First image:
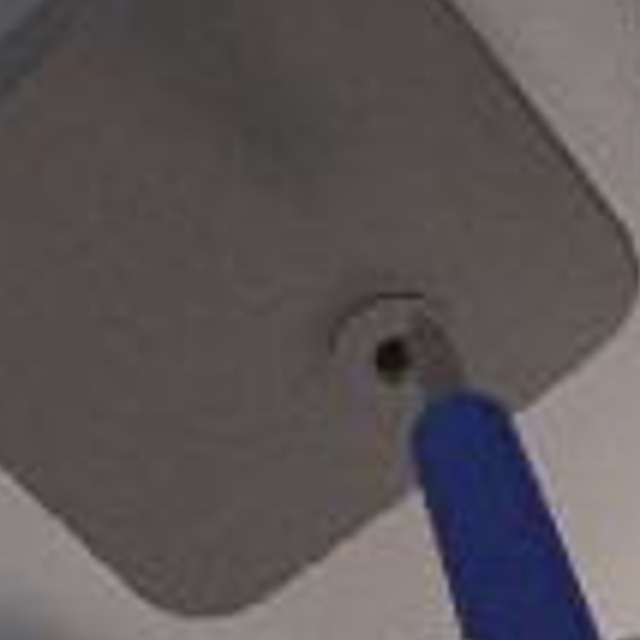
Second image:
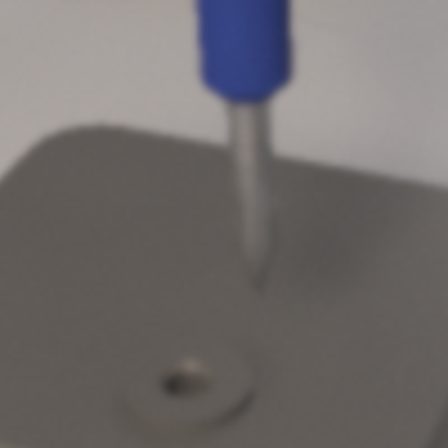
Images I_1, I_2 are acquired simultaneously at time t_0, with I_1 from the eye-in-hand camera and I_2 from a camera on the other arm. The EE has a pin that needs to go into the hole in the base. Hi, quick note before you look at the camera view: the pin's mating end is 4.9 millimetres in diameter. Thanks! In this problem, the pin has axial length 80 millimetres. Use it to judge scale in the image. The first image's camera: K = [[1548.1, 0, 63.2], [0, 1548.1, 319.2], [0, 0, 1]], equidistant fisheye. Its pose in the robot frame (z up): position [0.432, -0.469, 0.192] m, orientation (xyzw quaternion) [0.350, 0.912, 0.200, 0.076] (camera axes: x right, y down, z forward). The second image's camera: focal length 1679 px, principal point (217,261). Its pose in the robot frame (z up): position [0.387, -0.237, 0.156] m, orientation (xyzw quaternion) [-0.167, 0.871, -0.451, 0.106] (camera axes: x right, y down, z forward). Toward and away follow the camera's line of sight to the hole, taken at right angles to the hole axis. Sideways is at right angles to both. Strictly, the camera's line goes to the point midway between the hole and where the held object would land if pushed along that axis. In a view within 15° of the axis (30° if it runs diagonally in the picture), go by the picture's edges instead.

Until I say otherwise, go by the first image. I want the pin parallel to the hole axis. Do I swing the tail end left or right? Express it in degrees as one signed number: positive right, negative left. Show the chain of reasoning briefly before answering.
Tip at (416,313)
50 mm back along its center line: (503,557)
If it were straight, that would be at (533,556)
The difference has a component of 27.9 px left
At about 11.72 px/mm, that's 27.9 / 11.72 = 2.4 mm
Its tail end leans asin(2.4 / 50) = 3° that way, so its tip points right
Answer: 3
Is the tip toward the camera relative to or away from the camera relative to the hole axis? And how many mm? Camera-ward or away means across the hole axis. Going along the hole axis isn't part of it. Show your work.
The first image: tip at (416,313), hole at (396,359)
The second image: tip at (258,294), hole at (186,379)
Let g be the gap along the axis, d the offset away from the first image's camera, and s the offset to the right in the first image
s ≈ 4.5 mm
In the first image it looks -3.9 mm out along the axis: 0.48 g + 0.88 d - 0.02 s = -3.9
In the second image it looks 9.7 mm out along the axis: 0.78 g - 0.48 d - 0.4 s = 9.7
Solving: g = 9.0 mm, d = -9.3 mm
Answer: 9.3 mm toward
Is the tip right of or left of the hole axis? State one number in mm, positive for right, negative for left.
4.5
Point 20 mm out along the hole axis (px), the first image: (431,440)
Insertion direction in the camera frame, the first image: [0.00, -0.42, 0.91]
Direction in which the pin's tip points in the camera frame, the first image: [0.05, -0.42, 0.91]
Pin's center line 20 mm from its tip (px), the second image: (250,149)
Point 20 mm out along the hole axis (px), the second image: (178,243)
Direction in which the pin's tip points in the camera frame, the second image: [0.06, 0.85, 0.53]
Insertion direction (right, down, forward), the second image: [0.03, 0.82, 0.57]
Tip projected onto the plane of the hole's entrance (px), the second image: (259,353)
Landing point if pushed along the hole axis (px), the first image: (401,281)
